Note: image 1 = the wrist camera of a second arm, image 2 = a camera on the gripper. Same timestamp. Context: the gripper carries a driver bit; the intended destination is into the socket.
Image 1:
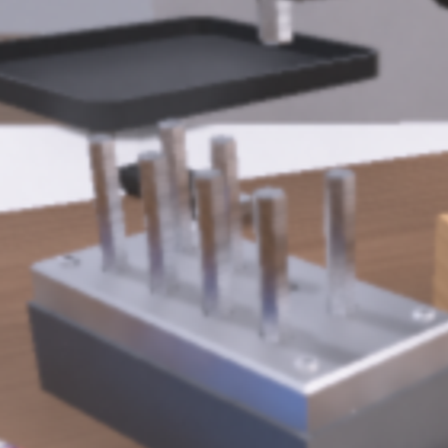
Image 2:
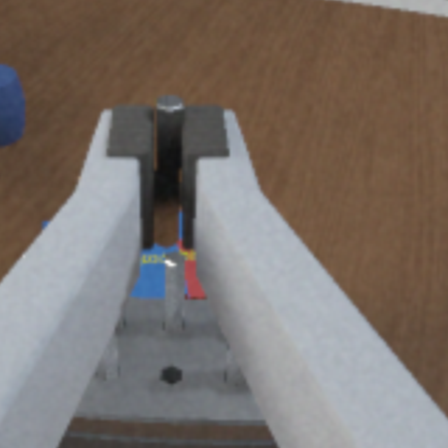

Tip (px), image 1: (275, 40)
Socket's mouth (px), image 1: (283, 287)
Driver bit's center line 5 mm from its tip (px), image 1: (273, 9)
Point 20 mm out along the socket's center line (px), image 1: (279, 184)
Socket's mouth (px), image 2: (171, 375)
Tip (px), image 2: (166, 240)
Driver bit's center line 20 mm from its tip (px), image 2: (168, 158)
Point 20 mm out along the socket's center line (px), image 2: (171, 324)
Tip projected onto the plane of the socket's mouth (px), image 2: (166, 371)
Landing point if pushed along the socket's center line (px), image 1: (284, 290)

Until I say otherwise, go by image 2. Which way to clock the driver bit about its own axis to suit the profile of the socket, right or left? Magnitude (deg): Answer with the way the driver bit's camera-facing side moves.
Hard to tell from this view: probably between 32.0° left and 2.0° right. I'd look again from closer, or from another side.

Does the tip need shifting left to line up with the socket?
No

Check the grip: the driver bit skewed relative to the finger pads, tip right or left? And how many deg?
1.2° left
